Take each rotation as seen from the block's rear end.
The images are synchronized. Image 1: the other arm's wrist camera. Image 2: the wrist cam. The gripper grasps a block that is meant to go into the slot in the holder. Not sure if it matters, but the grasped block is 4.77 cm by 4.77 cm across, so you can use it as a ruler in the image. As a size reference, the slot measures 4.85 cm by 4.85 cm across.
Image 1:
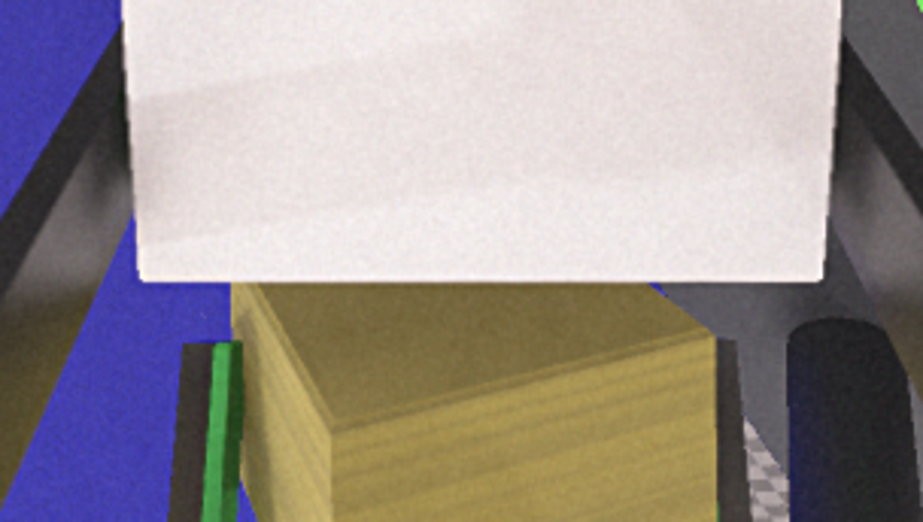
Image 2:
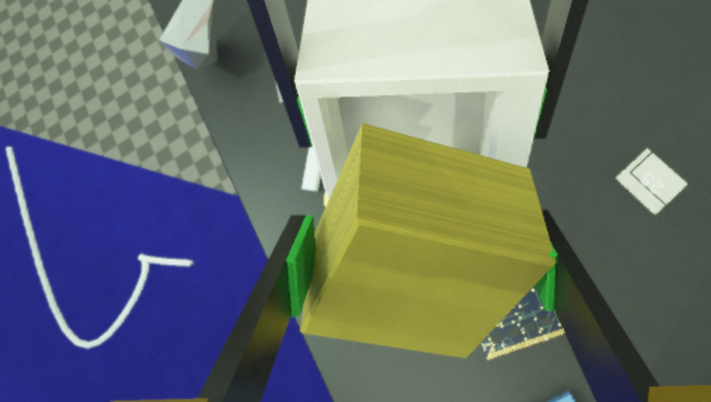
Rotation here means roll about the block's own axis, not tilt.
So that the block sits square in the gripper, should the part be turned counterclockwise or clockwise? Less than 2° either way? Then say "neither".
counterclockwise
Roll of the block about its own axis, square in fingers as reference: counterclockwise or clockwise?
clockwise
